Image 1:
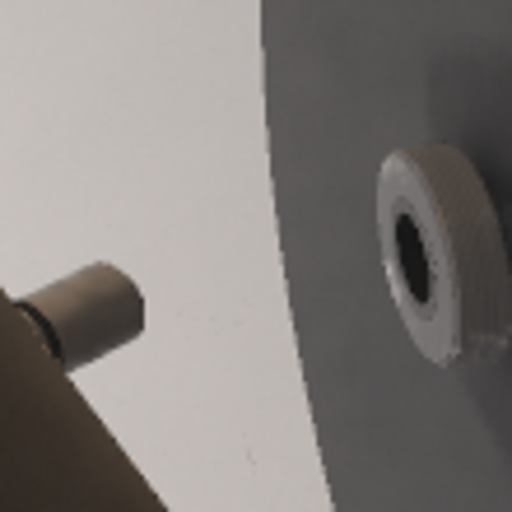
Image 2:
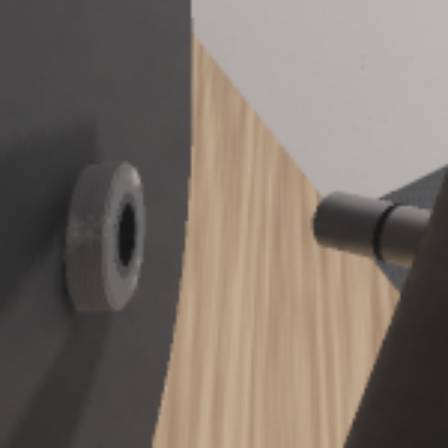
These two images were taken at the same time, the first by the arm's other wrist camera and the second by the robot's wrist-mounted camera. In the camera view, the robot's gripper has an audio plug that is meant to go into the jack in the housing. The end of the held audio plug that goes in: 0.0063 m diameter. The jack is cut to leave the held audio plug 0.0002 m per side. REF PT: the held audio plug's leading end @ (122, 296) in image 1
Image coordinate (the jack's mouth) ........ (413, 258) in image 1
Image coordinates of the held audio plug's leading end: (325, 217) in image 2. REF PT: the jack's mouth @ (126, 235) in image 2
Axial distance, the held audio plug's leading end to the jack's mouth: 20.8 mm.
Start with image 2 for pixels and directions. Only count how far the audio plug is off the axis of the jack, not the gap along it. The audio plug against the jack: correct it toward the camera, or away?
toward the camera
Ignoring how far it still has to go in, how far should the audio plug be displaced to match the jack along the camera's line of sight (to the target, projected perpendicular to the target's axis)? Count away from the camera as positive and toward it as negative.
-0.8 mm
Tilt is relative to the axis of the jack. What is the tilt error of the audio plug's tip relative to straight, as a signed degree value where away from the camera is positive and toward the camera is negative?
+31°
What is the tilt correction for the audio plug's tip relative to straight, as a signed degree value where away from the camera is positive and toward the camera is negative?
-31°
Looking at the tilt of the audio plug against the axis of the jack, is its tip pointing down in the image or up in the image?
up
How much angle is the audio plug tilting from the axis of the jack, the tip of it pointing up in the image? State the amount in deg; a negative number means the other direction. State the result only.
13
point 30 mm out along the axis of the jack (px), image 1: (0, 315)
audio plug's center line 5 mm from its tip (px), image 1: (73, 321)
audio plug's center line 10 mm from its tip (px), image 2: (397, 234)
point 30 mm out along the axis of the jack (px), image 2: (407, 220)
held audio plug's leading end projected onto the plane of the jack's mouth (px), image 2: (128, 227)
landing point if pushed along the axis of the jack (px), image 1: (408, 257)
